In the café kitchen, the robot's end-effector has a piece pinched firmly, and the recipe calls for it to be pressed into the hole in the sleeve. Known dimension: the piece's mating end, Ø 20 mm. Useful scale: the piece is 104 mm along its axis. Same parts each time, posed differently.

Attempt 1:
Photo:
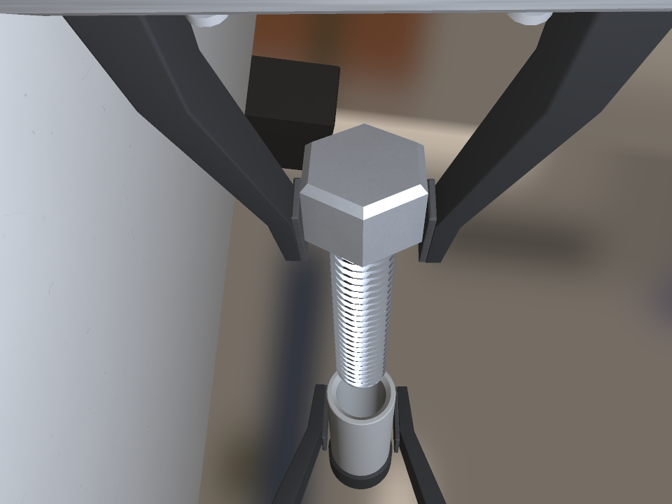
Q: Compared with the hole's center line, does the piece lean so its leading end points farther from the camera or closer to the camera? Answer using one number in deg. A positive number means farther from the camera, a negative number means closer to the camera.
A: 0
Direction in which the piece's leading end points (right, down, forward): [0.03, 0.64, 0.76]

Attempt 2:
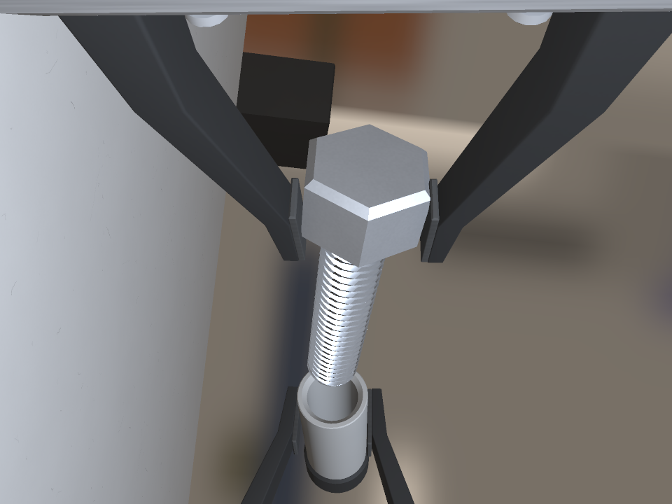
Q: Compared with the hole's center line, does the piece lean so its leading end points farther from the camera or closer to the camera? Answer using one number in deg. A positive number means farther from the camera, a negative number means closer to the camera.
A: 1
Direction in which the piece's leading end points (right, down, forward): [-0.09, 0.64, 0.77]

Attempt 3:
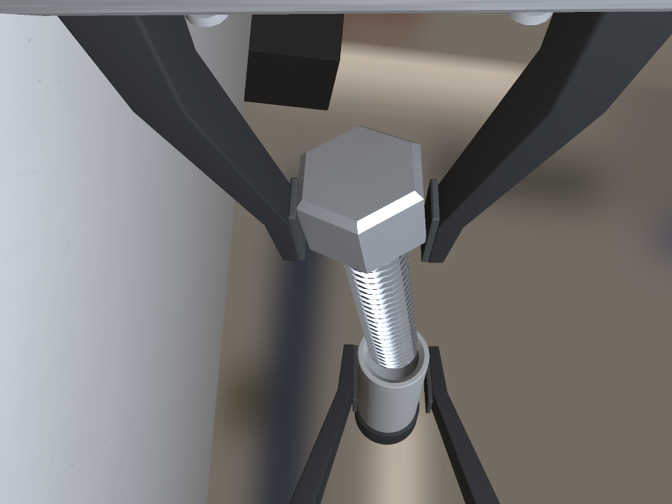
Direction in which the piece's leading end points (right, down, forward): [0.17, 0.55, 0.82]

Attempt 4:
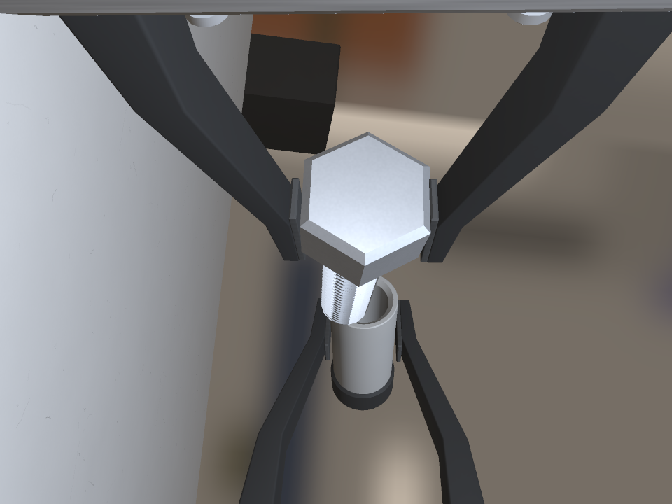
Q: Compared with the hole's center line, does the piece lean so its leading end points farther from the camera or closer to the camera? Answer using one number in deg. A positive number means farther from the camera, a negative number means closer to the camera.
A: 20
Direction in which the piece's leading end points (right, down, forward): [-0.04, 0.34, 0.94]

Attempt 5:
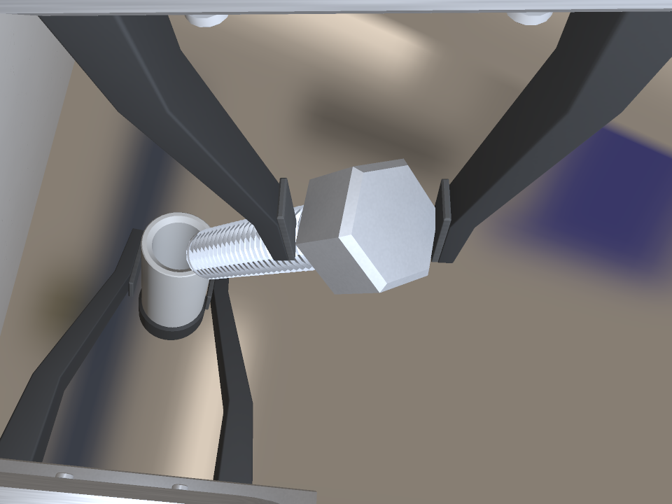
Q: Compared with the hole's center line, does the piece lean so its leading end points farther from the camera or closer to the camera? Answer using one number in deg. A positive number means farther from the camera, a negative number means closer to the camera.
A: 17
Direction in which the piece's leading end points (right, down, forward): [-0.63, 0.08, 0.78]

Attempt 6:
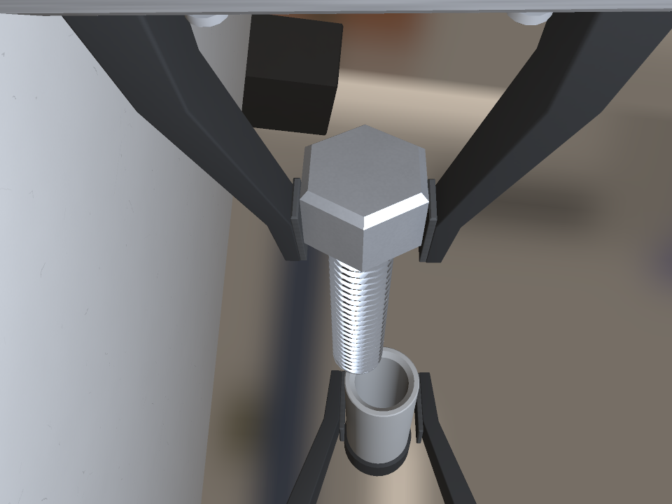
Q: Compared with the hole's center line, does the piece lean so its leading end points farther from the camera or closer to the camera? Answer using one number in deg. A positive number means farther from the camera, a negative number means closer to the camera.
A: 1
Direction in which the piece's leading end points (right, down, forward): [0.01, 0.58, 0.81]

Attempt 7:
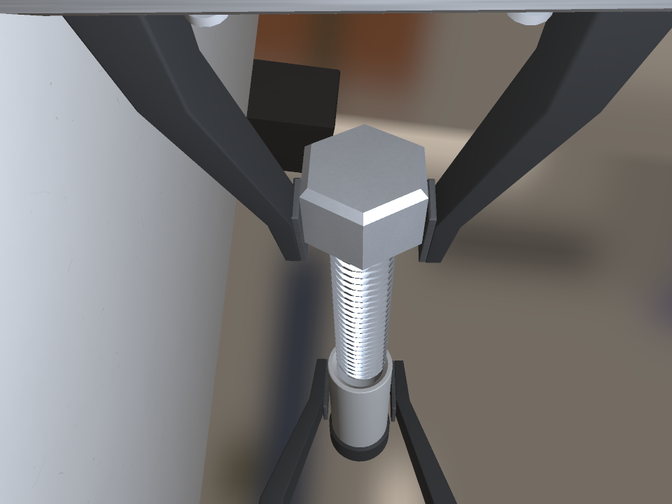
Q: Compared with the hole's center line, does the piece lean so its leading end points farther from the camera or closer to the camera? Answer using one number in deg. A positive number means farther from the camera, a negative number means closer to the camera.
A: 3
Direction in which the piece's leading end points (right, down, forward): [0.03, 0.61, 0.79]

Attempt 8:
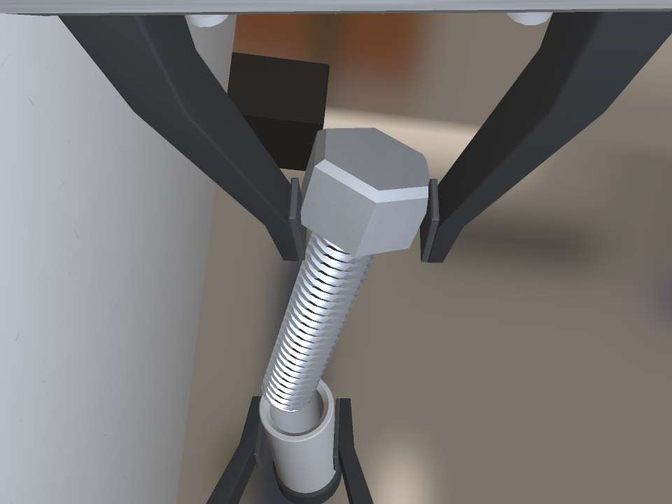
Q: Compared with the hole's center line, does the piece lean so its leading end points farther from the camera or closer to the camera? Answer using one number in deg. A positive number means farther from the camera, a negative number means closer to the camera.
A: -5
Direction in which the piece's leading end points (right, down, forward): [-0.27, 0.73, 0.62]
